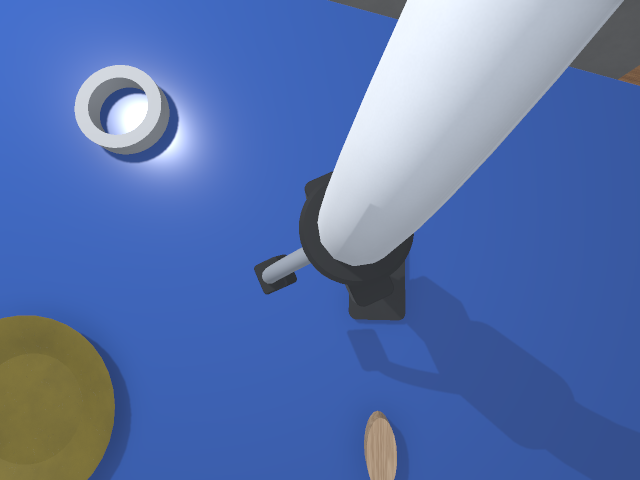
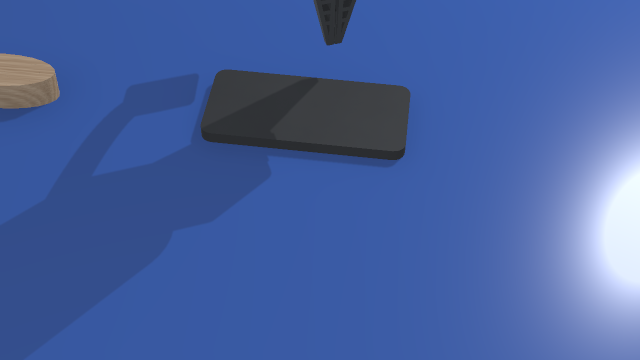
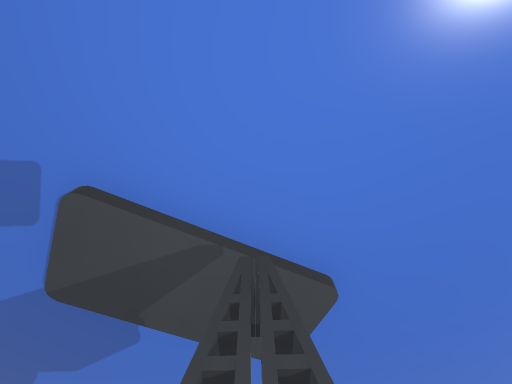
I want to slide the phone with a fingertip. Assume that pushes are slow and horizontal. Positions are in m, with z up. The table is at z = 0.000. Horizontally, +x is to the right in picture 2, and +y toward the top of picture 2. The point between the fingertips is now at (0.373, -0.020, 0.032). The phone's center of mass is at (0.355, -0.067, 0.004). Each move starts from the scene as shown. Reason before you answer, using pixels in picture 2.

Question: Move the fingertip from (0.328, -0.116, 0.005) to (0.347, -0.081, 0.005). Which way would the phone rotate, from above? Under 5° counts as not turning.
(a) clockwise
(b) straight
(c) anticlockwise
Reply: Center of mass: (307, 113)
Path: (267, 160) to (295, 126)
The line of the push goes through the center of mass.
That leaves almost no lever to turn it.
Answer: b

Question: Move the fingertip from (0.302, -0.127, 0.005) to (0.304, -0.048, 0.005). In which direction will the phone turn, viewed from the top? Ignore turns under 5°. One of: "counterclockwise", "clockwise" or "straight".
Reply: Center of mass: (307, 113)
Path: (229, 172) to (238, 94)
Looking along the push, its line passes 0.051 m left of the center of mass.
Pushing on the left turns it clockwise.
Answer: clockwise

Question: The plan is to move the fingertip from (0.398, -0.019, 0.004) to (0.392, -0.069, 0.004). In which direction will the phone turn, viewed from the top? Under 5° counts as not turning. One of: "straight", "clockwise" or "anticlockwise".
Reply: Center of mass: (307, 113)
Path: (365, 70) to (359, 115)
Looking along the push, its line passes 0.037 m left of the center of mass.
Pushing on the left turns it clockwise.
Answer: clockwise

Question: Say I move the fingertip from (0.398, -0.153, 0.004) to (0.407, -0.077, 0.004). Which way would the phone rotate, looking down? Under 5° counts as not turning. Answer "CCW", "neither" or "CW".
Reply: Center of mass: (307, 113)
Path: (371, 201) to (380, 123)
Looking along the push, its line passes 0.053 m right of the center of mass.
Pushing on the right turns it counterclockwise.
Answer: CCW

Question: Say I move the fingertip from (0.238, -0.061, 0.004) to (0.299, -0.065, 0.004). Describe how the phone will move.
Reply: Center of mass: (307, 113)
Path: (146, 105) to (229, 109)
Looking along the push, its line passes 0.001 m right of the center of mass.
That leaves almost no lever to turn it.
Answer: It slides along with almost no turn.
